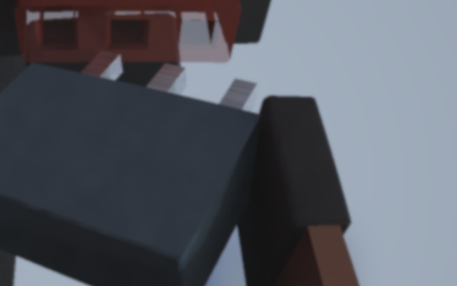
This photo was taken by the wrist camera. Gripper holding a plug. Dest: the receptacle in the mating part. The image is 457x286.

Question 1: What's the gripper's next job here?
Swing the plug's rear end 29° right and 13° away from the camera, pivoting on its leading end. Turn it 12° clockwise, as seen from its rear end. Move the plug 7.5 mm left and 1.6 mm toward the camera. Then guide it straight in.

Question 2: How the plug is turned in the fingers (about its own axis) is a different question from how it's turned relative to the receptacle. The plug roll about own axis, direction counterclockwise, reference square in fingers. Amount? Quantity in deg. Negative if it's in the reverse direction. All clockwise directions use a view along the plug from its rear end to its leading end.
9

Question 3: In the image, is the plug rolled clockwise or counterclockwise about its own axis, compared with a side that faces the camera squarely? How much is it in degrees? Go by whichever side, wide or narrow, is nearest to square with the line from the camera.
Counterclockwise, 33°

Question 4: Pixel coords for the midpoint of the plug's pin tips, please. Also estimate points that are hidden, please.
[176, 74]

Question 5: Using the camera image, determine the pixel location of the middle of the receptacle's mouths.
[127, 34]

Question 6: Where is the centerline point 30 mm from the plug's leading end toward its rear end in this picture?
[79, 199]

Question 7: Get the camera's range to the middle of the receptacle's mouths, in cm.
10.1 cm

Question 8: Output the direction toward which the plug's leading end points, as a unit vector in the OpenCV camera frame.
[0.48, -0.66, 0.57]

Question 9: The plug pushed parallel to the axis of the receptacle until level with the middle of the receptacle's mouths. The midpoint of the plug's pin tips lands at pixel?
[171, 37]
